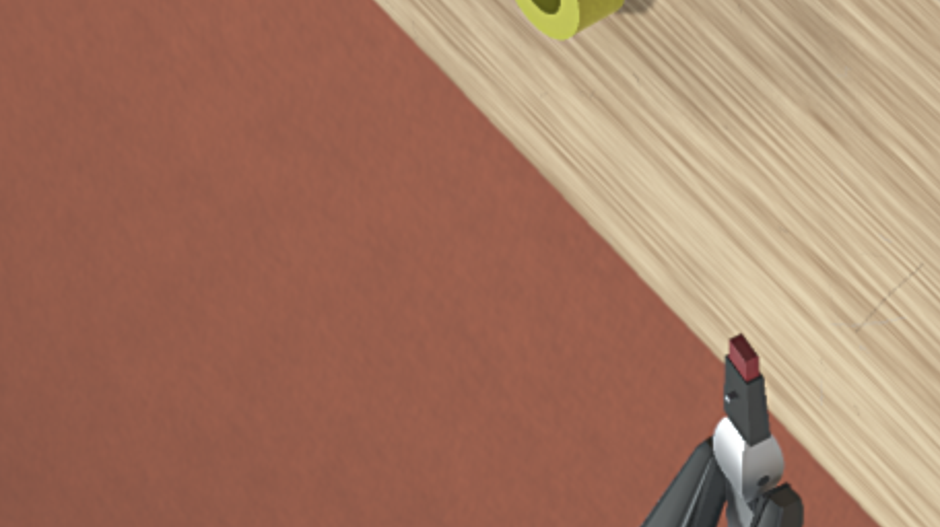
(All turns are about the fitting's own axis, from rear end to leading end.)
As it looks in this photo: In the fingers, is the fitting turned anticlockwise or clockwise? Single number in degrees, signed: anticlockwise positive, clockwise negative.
-12.9
